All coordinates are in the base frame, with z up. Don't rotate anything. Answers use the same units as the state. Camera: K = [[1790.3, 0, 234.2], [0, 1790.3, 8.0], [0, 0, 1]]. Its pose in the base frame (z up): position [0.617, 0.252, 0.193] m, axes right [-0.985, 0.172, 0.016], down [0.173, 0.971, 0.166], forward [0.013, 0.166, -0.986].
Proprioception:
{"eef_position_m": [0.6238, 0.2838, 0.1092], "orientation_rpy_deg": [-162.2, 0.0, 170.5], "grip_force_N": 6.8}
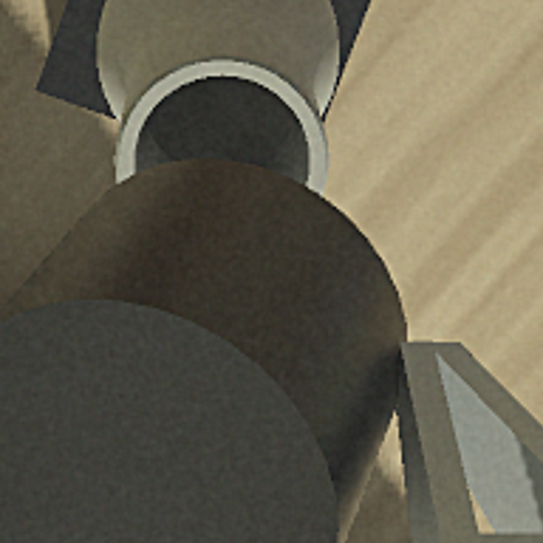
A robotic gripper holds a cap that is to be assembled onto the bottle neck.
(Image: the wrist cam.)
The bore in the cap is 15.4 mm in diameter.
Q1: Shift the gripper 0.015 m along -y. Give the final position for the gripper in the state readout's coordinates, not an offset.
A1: [0.6238, 0.2688, 0.1092]
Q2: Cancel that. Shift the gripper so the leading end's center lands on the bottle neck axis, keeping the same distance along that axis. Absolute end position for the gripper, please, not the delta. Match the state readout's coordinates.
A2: [0.6236, 0.2817, 0.1092]
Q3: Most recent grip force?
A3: 6.8 N
